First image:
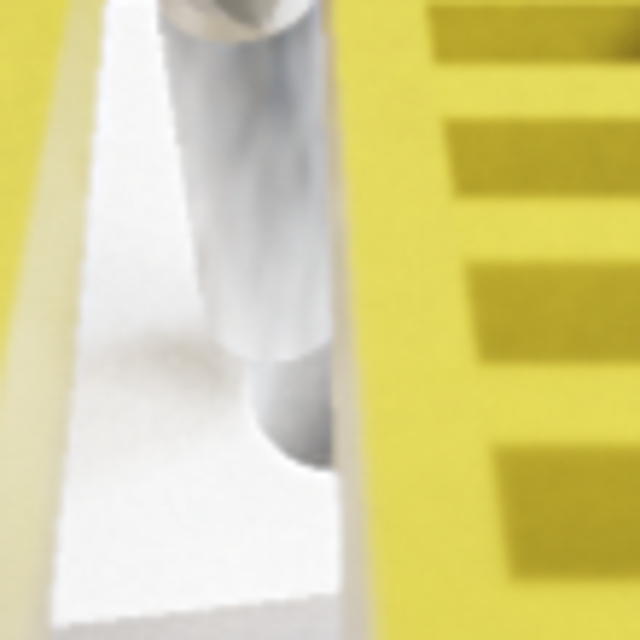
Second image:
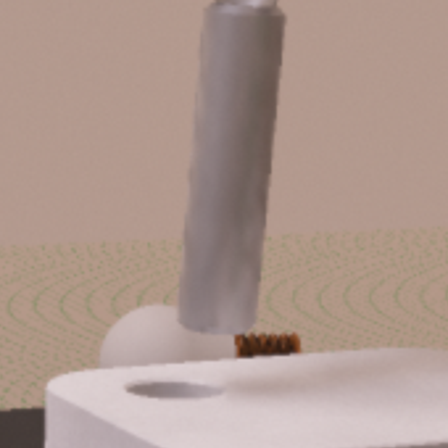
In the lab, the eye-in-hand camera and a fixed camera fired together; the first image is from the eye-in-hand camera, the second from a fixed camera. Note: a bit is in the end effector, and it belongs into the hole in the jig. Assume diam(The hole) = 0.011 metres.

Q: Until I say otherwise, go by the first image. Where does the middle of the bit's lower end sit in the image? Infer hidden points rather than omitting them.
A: [274, 303]
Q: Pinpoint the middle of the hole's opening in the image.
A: [336, 388]
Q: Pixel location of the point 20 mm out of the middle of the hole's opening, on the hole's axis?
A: [338, 220]
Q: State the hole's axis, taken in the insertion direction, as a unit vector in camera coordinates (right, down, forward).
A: [0.01, 0.67, 0.74]
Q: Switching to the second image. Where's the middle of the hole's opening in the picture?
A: [174, 388]
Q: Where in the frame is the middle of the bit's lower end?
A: [215, 329]
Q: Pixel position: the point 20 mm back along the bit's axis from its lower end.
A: [231, 147]
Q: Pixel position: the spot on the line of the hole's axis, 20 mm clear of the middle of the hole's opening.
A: [181, 211]
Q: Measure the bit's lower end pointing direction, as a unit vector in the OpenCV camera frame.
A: [-0.05, 0.95, 0.32]
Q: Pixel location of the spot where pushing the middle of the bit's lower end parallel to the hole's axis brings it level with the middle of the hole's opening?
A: [212, 390]
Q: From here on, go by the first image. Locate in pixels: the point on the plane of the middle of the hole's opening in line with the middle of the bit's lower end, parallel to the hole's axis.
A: [275, 360]
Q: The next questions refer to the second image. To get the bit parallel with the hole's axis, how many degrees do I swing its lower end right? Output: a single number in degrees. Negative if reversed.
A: 3
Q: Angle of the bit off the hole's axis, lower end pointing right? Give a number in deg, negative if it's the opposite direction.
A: -3
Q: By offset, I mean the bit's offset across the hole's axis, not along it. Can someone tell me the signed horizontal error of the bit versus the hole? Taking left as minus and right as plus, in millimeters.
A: +4.3 mm
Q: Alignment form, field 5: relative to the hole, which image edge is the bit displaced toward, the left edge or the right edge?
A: Right edge
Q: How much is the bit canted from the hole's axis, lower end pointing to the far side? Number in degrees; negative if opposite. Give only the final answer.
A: -1
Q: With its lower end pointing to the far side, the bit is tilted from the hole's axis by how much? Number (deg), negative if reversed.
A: -1
